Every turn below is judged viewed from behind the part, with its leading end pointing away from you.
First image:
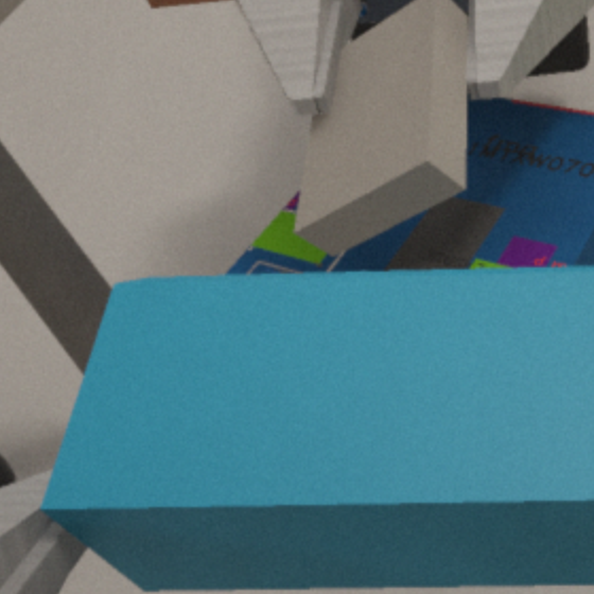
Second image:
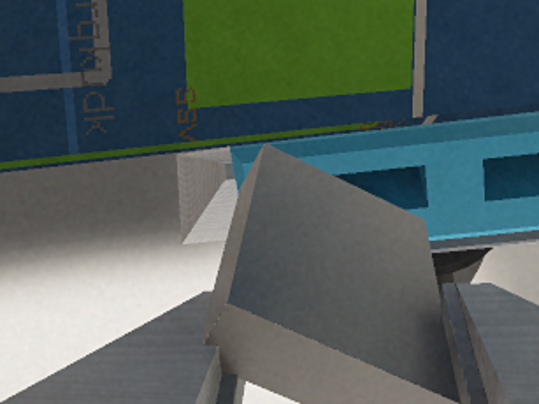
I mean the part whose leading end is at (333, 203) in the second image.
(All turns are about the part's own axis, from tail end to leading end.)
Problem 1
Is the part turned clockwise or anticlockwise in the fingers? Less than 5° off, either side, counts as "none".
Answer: Clockwise

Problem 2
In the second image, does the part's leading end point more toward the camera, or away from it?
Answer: Away
